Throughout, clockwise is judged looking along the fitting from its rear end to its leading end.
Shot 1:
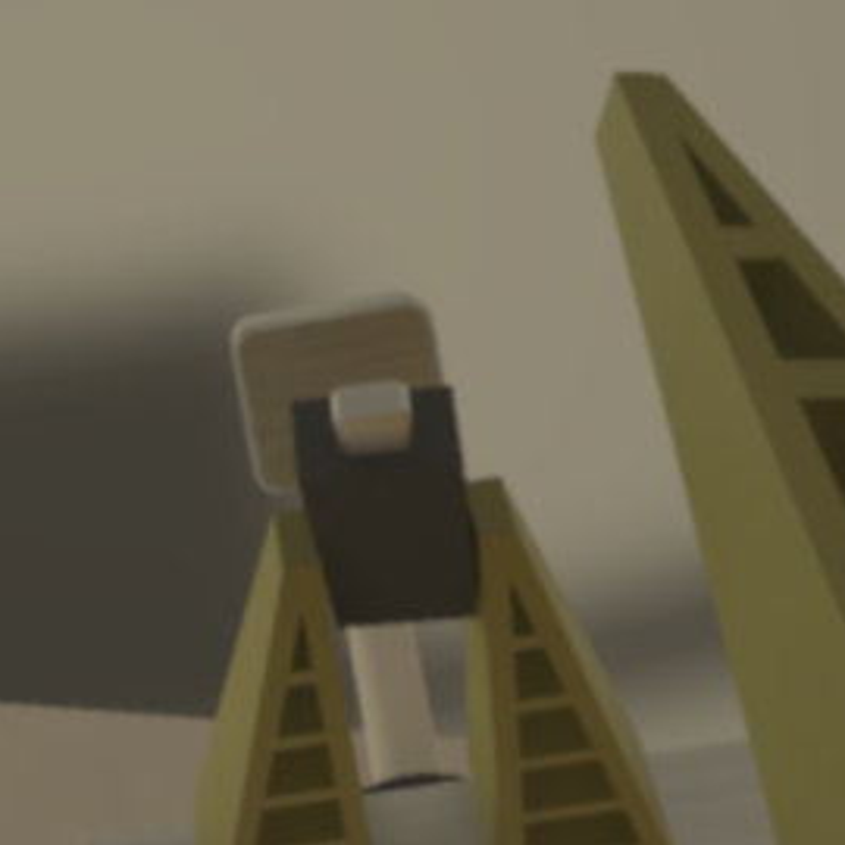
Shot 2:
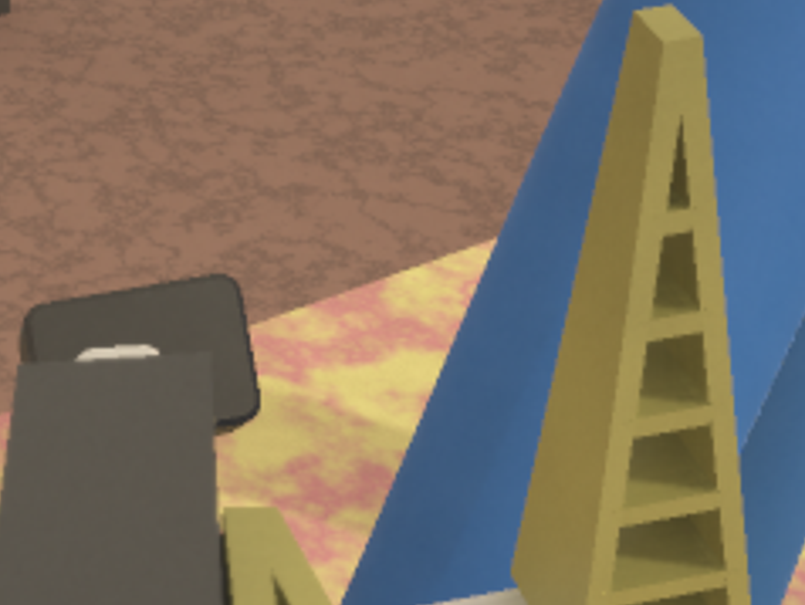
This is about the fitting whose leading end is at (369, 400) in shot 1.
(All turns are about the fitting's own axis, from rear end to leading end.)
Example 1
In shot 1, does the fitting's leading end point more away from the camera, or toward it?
toward

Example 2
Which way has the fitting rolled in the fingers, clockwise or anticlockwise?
anticlockwise
